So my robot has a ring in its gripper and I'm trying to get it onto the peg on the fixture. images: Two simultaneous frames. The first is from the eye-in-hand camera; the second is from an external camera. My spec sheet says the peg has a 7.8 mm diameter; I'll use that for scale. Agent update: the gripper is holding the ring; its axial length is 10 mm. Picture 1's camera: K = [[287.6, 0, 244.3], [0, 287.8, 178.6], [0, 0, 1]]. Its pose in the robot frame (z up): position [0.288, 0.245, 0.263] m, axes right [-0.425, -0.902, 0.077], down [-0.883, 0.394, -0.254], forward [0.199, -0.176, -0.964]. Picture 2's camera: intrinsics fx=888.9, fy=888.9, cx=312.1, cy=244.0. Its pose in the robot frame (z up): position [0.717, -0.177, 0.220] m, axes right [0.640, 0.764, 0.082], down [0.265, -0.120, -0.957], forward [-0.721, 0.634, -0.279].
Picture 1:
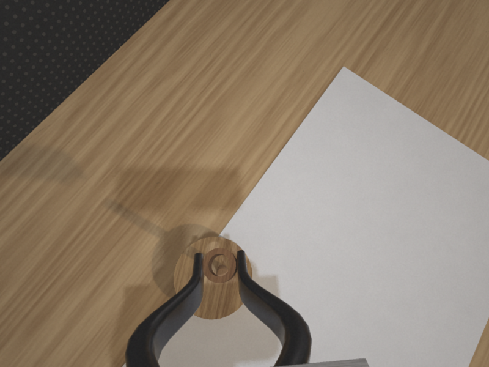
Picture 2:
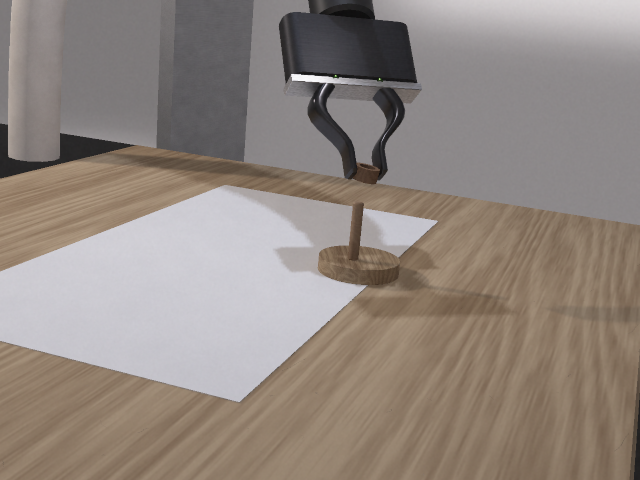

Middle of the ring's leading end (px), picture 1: [221, 265]
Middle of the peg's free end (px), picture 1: [222, 273]
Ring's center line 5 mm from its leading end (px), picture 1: [220, 265]
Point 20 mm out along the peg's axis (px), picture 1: [222, 275]
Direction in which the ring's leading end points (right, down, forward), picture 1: [0.07, 0.32, 0.94]
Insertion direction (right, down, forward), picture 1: [-0.08, 0.25, 0.96]
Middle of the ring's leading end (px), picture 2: [363, 180]
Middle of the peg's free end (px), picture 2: [358, 202]
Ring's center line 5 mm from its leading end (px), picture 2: [365, 173]
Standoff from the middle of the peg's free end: 17.4 mm
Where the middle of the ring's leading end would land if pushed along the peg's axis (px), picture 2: [361, 204]
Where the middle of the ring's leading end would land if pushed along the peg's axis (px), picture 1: [221, 264]
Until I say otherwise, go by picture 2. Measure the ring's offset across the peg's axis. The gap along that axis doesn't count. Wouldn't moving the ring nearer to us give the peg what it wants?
No
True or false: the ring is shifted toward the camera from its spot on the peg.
True
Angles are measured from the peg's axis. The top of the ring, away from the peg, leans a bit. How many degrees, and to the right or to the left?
9° to the right
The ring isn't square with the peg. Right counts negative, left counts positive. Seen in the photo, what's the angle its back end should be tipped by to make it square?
9°
